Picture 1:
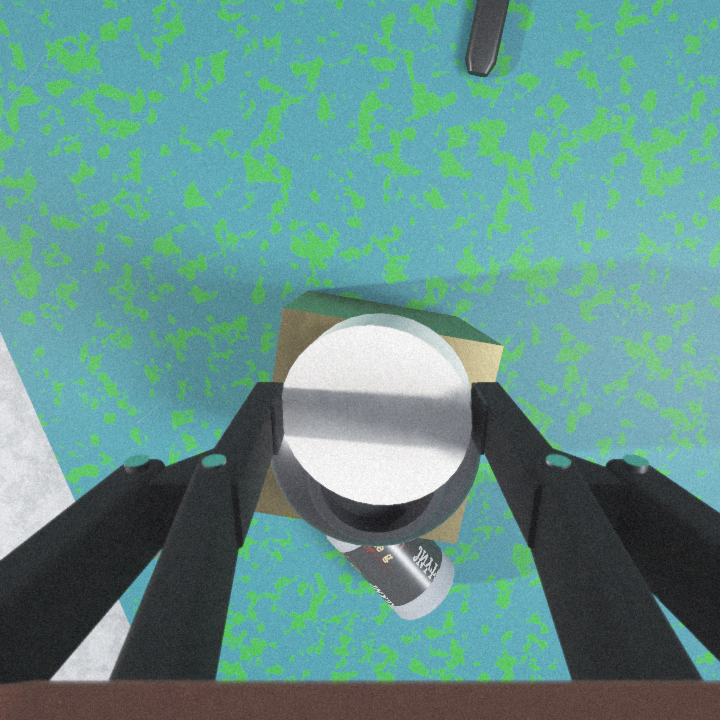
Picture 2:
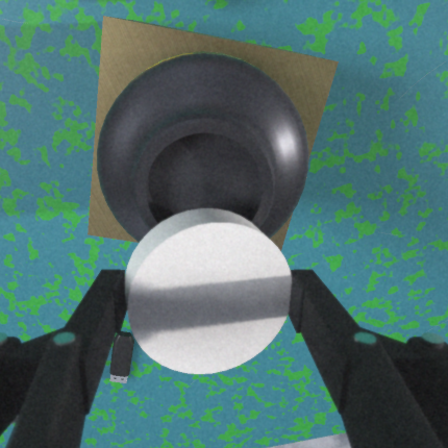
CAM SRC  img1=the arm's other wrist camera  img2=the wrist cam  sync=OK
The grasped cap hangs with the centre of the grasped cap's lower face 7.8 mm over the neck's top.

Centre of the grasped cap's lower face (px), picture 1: [381, 399]
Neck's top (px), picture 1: [377, 479]
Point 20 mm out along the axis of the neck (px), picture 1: [380, 510]
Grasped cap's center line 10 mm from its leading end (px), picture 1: [376, 412]
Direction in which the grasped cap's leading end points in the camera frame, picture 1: [0.20, -0.29, 0.93]
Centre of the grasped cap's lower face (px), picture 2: [201, 282]
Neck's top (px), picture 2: [204, 192]
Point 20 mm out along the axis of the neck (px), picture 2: [206, 215]
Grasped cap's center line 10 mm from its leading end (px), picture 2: [208, 295]
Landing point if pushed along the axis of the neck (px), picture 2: [201, 271]
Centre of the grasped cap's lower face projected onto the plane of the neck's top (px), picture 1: [380, 392]
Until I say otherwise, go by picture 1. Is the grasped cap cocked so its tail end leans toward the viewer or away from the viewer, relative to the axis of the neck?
Away
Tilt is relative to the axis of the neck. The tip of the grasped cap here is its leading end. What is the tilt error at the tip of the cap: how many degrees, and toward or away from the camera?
4° toward the camera
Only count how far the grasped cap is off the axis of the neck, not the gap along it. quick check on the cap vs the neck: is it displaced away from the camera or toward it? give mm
toward the camera, 30 mm
